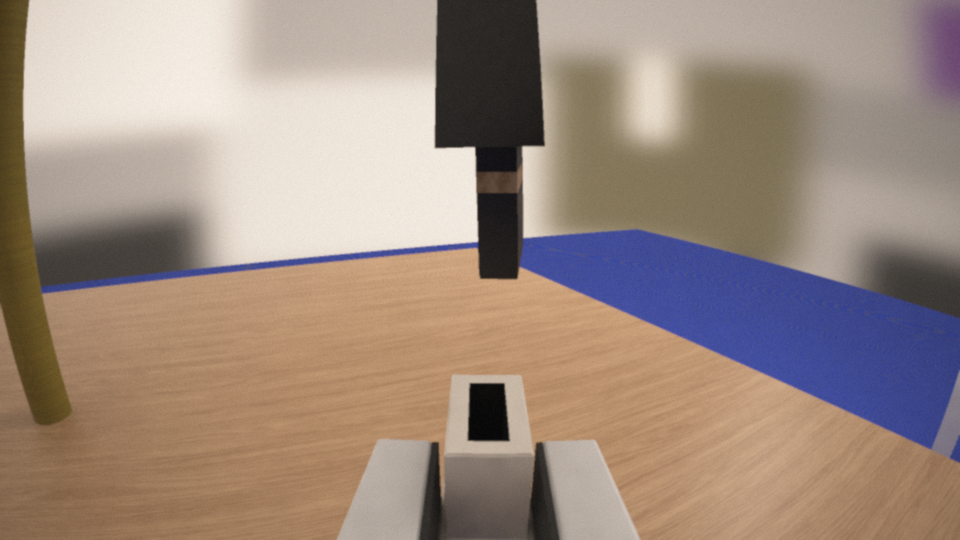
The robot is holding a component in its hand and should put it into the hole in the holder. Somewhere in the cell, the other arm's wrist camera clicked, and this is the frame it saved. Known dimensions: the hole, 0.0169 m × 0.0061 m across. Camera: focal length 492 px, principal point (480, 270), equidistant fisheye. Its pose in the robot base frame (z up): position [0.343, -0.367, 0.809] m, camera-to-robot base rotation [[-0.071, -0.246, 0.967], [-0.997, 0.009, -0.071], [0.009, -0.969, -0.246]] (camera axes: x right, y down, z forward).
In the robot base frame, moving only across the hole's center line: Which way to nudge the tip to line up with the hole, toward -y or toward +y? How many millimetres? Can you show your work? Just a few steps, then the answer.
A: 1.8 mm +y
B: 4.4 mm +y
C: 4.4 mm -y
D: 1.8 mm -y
Move to the right ≈ -1.8 mm, along [-0.11, -0.99, 0.00]
Move away from the viewer ≈ 0.0 mm, along [0.99, -0.11, 0.05]
y: -1.8 × -0.99 + 0.0 × -0.11 = 1.8 mm
Final answer: A
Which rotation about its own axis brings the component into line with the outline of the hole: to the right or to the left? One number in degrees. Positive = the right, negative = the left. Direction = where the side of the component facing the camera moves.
7
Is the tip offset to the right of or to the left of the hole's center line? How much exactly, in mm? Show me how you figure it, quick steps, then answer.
Tip at (503, 262), hole at (487, 409)
Gap along the axis ≈ 24.4 mm
Pushed straight in, it lands at (499, 409)
Its miss has a component of 11.5 px to the right
Scale that way ≈ 6.3 px/mm
Offset = 11.5 / 6.3 = 1.8 mm
Final answer: 1.8 mm right
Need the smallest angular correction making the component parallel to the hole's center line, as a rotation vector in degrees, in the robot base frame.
[2, 0, 0]
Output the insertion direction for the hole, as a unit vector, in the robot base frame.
[0.05, 0.00, -1.00]
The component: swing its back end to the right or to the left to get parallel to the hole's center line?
Right
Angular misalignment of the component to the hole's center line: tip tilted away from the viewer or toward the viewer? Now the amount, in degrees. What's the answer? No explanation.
0 degrees
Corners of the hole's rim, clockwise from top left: (469, 382), (504, 383), (509, 441), (467, 441)
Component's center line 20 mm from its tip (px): (500, 117)
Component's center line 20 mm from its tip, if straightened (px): (506, 117)
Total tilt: 2 degrees
